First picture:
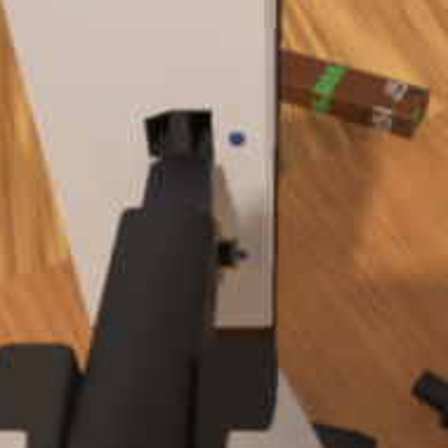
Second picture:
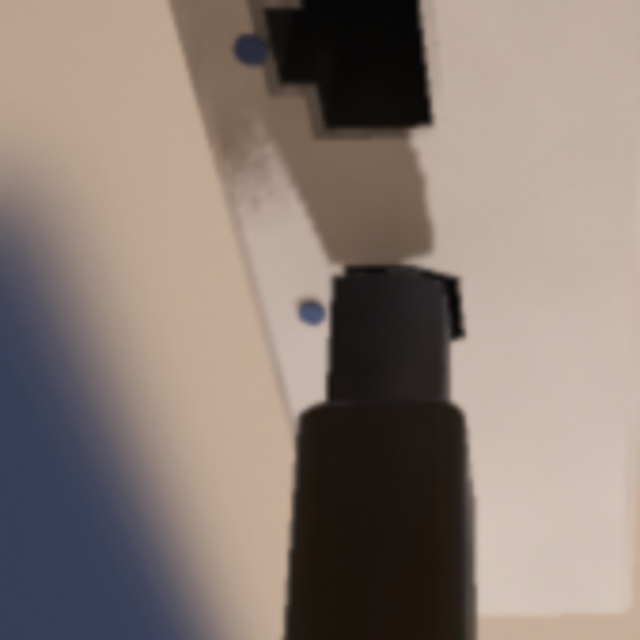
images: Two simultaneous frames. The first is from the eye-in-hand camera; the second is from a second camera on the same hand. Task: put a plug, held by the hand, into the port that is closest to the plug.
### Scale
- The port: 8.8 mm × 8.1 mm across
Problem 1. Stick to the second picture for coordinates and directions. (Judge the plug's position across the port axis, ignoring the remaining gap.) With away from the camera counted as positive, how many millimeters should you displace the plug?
3.6 mm
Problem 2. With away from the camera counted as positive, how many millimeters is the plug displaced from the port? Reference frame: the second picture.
-3.6 mm
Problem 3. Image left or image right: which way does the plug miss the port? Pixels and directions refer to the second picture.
Image left
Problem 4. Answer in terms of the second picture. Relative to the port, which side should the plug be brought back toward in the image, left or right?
Right
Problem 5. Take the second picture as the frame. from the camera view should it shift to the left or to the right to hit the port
to the right
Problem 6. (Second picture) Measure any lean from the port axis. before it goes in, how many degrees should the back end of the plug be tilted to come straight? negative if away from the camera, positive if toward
+6°
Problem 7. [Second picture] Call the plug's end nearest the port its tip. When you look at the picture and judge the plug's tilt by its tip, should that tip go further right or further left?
The tip should go further right.
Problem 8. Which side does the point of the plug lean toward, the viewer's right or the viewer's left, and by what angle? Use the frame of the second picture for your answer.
The viewer's left, 3°
